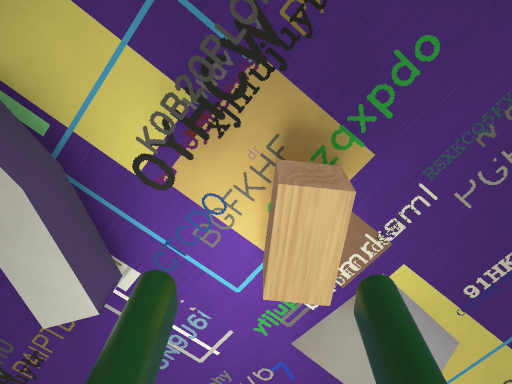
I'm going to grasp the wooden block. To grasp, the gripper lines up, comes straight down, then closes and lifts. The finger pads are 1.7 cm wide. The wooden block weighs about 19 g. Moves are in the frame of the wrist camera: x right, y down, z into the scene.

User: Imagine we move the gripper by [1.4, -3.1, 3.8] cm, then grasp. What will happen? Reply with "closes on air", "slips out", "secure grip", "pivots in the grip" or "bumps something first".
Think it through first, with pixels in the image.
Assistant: Open fingertips: [235, 186] and [363, 188]
Their height above the table: 0.6 cm
Way in: clear.
The fingers overlap it by 2.0 cm from their tips.
Width at the pads: 2.5 cm
Once gripped, the pads press on it head-on.
Weight: about 19 g
Center of mass: [302, 231], 1.7 cm horizontally from the middle of where it's gripped
The pads can hold that.
Answer: secure grip

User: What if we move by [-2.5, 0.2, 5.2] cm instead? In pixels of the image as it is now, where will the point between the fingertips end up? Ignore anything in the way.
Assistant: [203, 265]

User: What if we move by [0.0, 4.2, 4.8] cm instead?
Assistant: [262, 363]

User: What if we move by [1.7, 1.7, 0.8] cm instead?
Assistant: [321, 343]

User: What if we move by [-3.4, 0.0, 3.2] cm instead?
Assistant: [170, 270]

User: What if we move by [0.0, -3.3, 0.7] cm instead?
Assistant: [265, 176]

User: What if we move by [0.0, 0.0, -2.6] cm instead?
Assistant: [269, 330]
